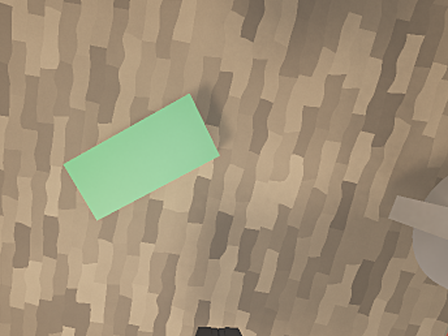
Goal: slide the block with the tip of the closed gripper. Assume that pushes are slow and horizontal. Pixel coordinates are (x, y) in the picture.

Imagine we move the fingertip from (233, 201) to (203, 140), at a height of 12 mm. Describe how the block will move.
It slides, and turns counterclockwise by about 20° (seen from above).
